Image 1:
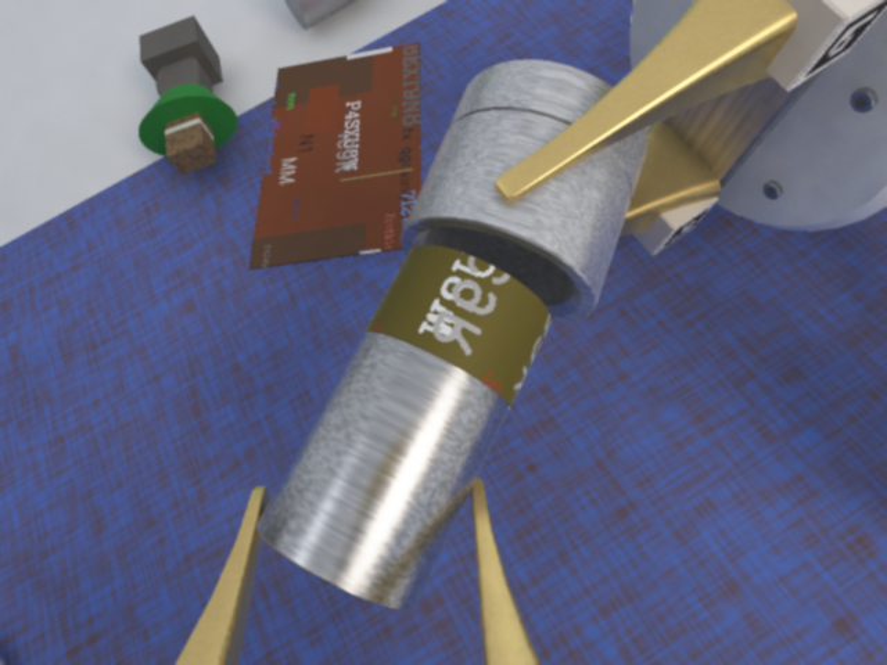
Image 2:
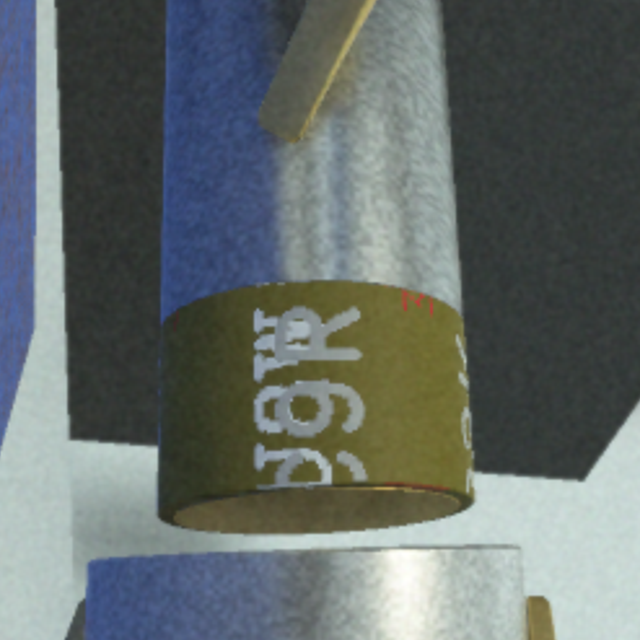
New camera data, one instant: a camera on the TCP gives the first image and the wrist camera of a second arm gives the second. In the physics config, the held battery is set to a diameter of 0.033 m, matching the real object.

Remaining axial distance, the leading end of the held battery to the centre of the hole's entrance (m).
0.004 m

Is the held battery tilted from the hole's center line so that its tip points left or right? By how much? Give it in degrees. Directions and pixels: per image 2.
right, 1°

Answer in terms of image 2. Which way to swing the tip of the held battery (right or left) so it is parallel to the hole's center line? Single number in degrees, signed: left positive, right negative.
1

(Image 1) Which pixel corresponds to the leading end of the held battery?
[478, 289]

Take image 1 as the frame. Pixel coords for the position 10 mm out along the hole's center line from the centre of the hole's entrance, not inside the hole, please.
[478, 318]

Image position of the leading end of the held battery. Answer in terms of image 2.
[319, 514]

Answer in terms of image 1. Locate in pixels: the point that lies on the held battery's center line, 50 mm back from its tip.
[363, 511]

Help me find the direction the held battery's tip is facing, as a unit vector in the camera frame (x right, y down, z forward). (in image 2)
[0.06, 0.95, -0.31]

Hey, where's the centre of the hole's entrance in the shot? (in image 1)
[494, 277]

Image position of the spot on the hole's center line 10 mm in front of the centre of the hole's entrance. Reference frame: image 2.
[310, 455]

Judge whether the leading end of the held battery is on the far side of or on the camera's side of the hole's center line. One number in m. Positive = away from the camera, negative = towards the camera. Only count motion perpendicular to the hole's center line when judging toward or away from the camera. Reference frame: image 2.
0.002

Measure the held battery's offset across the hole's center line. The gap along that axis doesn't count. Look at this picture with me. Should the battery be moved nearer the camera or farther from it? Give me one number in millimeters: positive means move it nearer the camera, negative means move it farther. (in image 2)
+2 mm

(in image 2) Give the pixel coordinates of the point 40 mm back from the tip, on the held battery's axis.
[310, 168]

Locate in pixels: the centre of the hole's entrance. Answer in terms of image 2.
[310, 553]

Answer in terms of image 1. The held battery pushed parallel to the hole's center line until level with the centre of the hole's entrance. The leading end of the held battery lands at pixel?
[485, 272]

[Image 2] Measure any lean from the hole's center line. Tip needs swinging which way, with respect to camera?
Away from the camera.

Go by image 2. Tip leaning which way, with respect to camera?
Toward the camera.

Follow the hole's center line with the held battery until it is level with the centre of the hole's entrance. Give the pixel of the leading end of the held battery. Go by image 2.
[319, 553]

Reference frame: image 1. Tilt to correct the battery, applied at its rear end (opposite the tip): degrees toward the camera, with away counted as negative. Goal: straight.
2°

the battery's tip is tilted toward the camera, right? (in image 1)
yes
